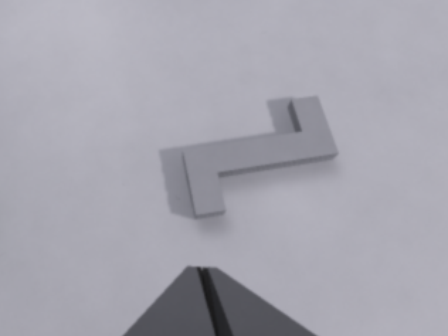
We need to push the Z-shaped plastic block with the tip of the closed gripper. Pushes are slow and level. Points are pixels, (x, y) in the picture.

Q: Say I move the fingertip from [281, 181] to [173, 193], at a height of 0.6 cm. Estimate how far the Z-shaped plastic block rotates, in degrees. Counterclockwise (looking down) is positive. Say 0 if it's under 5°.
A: -19
